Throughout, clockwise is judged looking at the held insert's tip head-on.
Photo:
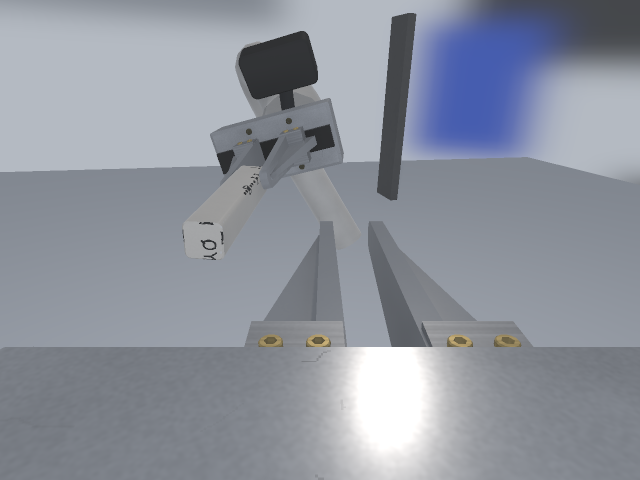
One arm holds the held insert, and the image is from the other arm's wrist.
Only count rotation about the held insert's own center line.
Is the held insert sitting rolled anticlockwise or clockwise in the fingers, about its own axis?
Clockwise

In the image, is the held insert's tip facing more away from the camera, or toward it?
Toward

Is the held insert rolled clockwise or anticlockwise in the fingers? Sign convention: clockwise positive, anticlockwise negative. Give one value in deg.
16.7
